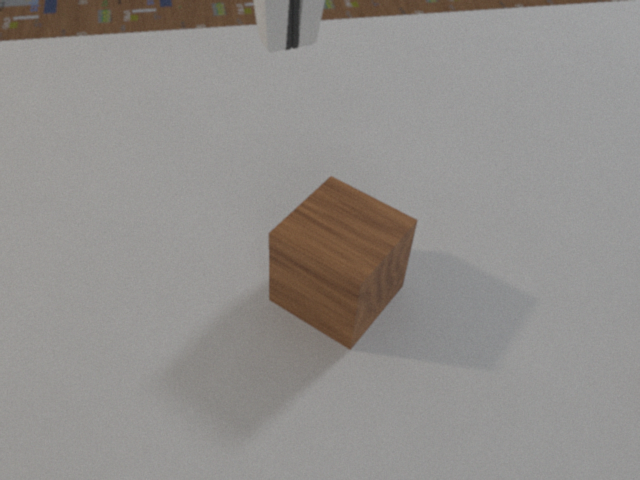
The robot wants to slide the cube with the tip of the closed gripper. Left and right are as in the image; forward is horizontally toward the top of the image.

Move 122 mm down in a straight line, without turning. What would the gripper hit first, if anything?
The cube
